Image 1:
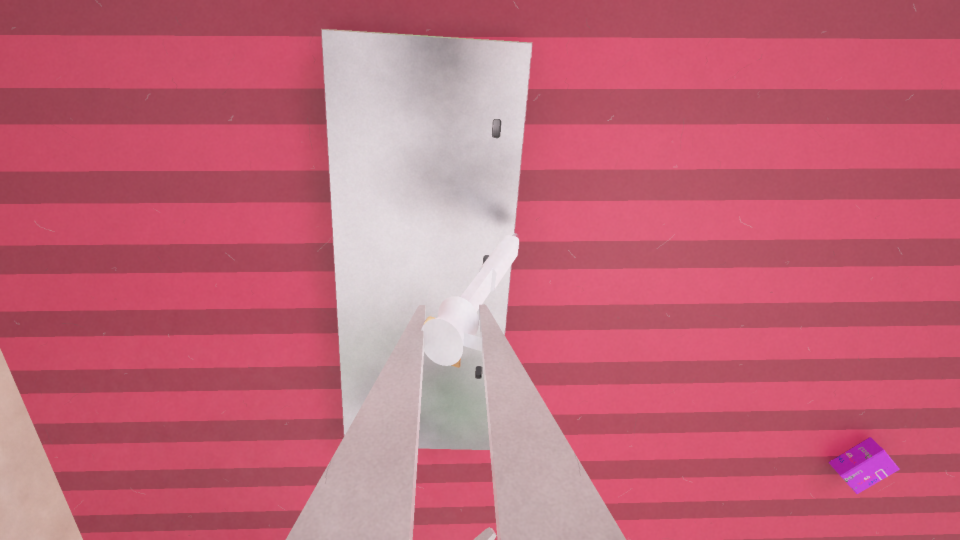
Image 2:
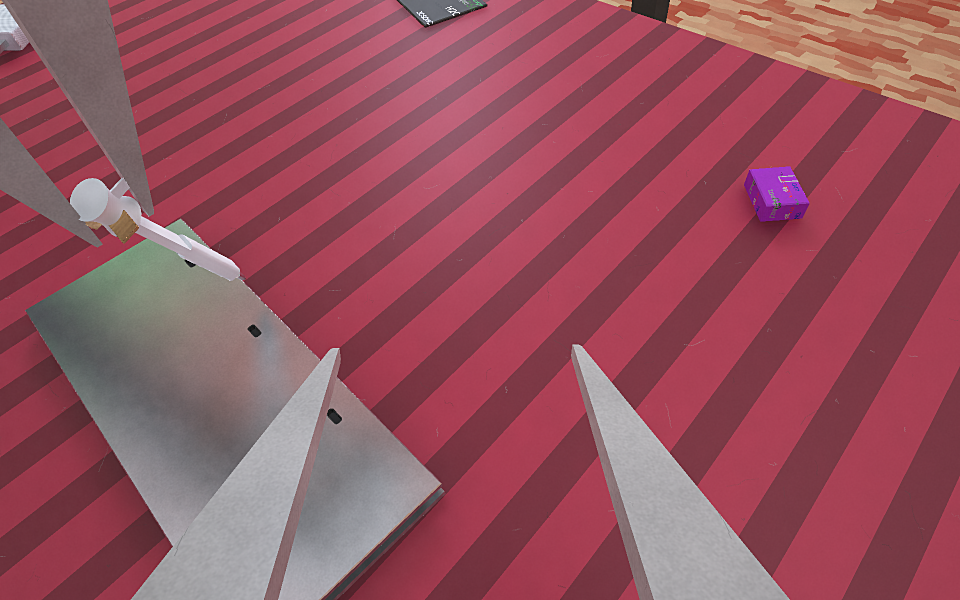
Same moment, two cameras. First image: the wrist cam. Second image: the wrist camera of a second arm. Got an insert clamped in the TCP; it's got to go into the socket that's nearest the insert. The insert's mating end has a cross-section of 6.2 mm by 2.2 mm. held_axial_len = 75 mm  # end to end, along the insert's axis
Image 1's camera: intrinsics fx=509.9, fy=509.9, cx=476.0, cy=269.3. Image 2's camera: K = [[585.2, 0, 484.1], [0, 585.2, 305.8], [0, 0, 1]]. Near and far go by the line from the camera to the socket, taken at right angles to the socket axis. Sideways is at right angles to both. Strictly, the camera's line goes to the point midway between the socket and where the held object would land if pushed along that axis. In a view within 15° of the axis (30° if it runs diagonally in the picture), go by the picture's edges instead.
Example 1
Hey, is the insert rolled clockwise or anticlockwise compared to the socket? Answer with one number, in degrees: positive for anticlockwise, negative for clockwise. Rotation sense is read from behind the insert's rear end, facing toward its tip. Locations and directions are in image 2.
-2.1
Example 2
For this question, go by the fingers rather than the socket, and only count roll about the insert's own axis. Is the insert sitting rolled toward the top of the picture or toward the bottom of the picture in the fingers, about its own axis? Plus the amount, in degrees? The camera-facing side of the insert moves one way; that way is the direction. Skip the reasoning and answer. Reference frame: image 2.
down, 3.8 degrees
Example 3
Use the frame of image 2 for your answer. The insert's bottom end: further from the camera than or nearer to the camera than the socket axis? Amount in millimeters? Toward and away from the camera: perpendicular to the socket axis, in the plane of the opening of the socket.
further, 18 mm
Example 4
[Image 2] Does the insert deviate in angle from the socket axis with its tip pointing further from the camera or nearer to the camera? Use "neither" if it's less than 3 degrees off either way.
further
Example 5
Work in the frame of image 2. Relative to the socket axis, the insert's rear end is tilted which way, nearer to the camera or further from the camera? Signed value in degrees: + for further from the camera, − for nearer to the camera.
-9.7
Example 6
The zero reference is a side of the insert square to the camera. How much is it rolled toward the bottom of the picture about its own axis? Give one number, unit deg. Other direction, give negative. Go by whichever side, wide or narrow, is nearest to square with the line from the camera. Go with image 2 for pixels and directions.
+16.8
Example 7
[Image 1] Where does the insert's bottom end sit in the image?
(516, 237)
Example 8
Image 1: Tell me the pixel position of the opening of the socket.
(486, 263)
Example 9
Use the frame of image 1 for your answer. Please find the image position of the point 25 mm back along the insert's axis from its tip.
(497, 265)
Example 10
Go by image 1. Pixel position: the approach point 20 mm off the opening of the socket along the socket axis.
(489, 282)
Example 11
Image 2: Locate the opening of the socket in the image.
(254, 330)
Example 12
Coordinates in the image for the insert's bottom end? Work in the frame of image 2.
(243, 276)
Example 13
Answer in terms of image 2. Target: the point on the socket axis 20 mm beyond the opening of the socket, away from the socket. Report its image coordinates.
(235, 302)
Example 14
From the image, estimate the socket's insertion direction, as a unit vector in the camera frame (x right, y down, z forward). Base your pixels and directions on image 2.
[0.07, 0.60, 0.80]
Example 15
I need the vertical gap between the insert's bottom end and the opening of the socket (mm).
13 mm
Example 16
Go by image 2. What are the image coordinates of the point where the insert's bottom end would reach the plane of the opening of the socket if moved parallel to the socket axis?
(254, 295)
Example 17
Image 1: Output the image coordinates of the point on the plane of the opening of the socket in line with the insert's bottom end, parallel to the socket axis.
(513, 227)
